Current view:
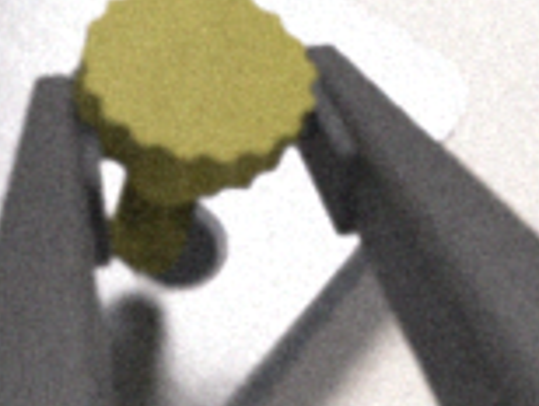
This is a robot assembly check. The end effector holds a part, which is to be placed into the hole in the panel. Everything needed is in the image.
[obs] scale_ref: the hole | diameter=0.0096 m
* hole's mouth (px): x=175, y=243
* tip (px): x=144, y=242
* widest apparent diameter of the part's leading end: 76 px
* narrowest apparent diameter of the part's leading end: 64 px
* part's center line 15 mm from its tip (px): x=169, y=158
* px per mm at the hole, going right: 9.3
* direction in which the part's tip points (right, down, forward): [-0.12, 0.60, 0.79]
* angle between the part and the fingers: 66.7 degrees
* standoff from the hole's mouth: 7 mm
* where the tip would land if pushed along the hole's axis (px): x=144, y=272
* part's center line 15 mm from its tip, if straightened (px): x=142, y=162
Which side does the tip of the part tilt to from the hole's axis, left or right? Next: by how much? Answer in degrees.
left, 9.3 degrees
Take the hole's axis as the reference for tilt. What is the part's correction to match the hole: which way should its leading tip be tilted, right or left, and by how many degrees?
Right, 9.3 degrees
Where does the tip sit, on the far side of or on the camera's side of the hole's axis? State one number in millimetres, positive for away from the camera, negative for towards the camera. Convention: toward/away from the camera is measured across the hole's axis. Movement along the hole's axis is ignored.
-4
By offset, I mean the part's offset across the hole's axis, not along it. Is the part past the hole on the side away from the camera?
No
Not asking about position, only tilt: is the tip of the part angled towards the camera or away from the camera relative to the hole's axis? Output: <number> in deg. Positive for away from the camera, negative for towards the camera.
-2.4
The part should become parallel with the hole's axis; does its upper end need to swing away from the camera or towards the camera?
towards
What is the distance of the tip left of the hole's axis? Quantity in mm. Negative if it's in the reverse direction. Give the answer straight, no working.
+3
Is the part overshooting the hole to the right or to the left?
left
